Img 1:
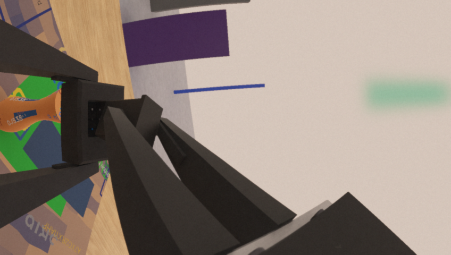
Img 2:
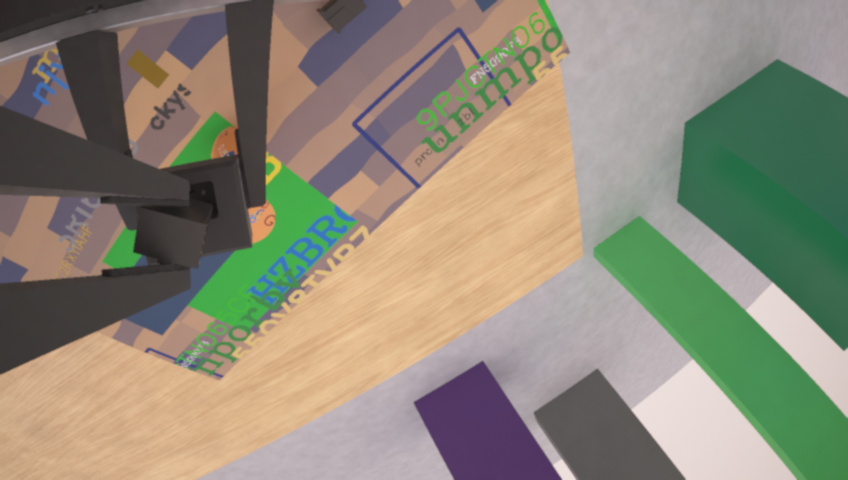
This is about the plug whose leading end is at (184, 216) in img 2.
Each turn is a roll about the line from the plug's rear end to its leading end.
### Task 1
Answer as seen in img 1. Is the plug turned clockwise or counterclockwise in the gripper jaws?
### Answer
clockwise
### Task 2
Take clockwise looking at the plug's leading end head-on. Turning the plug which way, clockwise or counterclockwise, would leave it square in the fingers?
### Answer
clockwise
